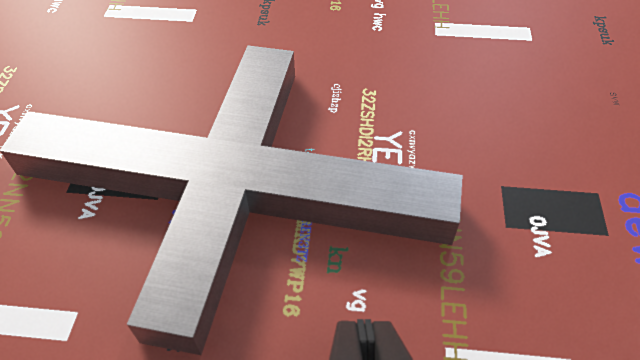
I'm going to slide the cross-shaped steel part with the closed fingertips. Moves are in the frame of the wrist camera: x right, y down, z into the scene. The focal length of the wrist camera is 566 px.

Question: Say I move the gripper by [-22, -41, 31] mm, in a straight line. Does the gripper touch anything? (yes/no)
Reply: yes

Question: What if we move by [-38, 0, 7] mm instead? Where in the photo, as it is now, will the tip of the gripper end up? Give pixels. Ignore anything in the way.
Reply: [230, 329]

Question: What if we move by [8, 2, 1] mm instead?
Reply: [392, 344]
